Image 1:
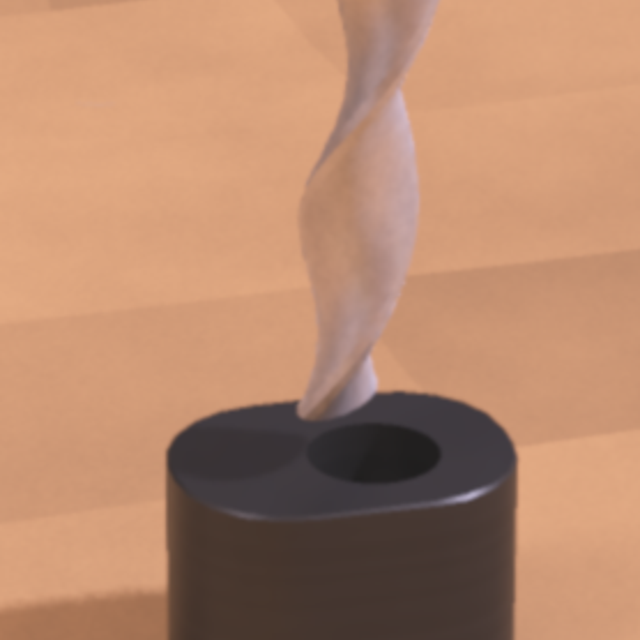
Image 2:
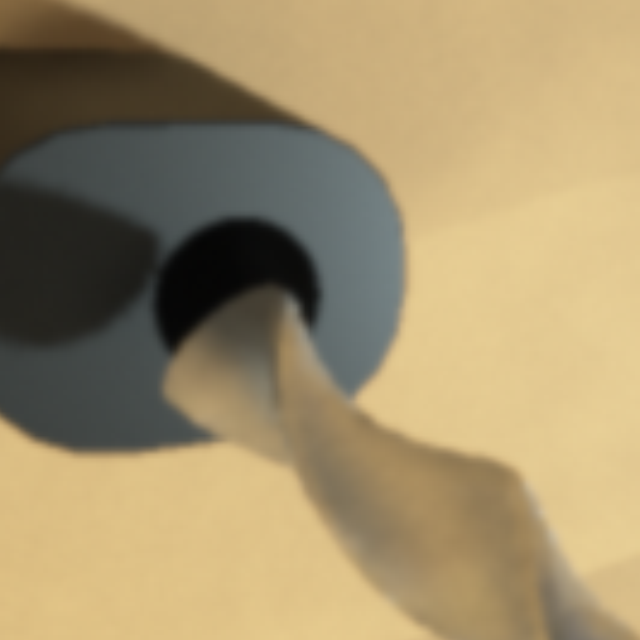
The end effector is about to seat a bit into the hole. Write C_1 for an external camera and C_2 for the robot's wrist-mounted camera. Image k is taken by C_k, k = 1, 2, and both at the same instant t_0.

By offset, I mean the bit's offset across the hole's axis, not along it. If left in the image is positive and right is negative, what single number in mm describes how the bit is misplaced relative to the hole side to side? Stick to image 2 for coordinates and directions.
+4.0 mm
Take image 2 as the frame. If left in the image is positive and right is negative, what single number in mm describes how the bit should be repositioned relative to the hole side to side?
-4.0 mm
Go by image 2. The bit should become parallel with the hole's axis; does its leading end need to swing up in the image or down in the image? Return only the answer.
down
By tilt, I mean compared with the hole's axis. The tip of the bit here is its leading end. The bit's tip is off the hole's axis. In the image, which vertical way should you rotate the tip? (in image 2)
Down
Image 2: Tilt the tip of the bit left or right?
Right
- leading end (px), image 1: (337, 397)
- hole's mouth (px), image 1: (373, 453)
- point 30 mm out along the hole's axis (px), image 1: (376, 174)
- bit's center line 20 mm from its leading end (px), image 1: (357, 217)
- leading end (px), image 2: (226, 344)
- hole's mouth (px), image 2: (239, 301)
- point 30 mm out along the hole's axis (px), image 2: (427, 443)
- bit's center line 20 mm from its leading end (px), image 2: (369, 465)
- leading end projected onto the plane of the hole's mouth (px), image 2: (189, 314)
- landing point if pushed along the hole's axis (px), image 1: (337, 460)
